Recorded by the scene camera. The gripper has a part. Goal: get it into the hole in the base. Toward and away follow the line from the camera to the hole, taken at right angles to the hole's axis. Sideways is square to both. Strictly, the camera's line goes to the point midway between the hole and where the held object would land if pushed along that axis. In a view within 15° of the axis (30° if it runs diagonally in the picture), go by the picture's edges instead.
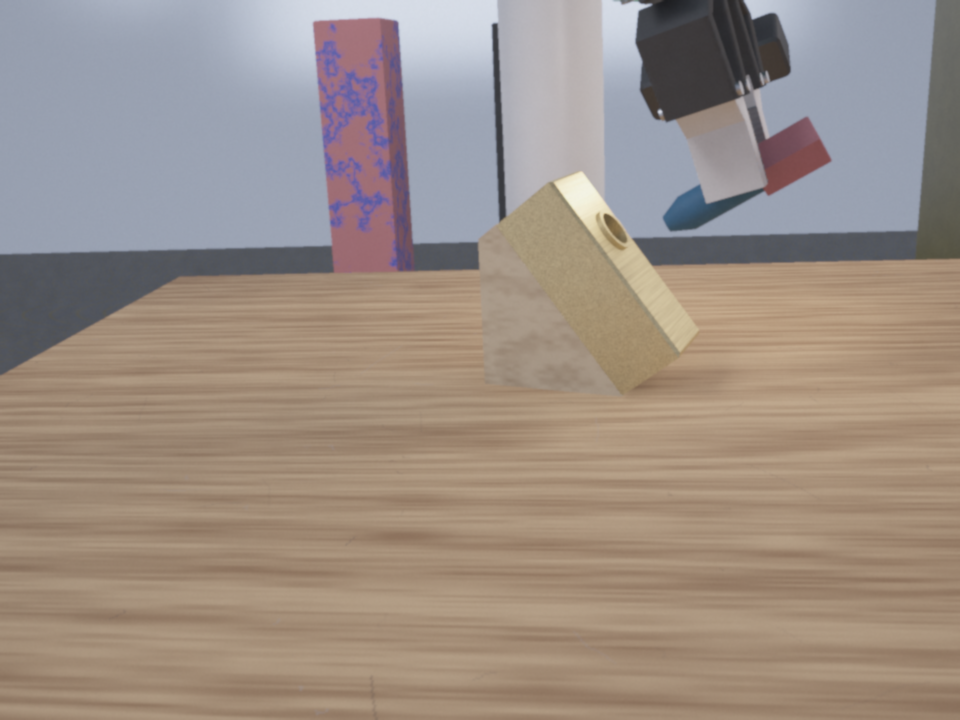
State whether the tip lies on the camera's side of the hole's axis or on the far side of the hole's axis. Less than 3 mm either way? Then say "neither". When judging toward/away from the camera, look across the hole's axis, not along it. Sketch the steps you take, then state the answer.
Tip at [666, 224], hole at [615, 228]
Gap along the axis ≈ 19.7 mm
Pushed straight in, it lands at [627, 253]
Its miss has a component of 6.2 px towards the camera
Scale that way ≈ 0.85 px/mm
Offset = 6.2 / 0.85 = 7.3 mm
Answer: Camera's side
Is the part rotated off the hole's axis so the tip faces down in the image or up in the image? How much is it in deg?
Up, 8°
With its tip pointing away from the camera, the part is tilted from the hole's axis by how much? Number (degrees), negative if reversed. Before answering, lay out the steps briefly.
If it were straight, the part would be seen about 73° from end-on
It's seen about 82° from end-on
Its tail end leans 82 - 73 = 9° away from the camera, so its tip points towards the camera
Answer: -9
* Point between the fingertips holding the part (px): [743, 187]
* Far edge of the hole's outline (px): [620, 224]
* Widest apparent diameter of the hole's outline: 37 px
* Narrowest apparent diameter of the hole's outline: 12 px
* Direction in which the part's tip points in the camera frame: [-0.82, 0.45, 0.36]
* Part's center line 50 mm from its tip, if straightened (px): [777, 141]
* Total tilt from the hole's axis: 11°
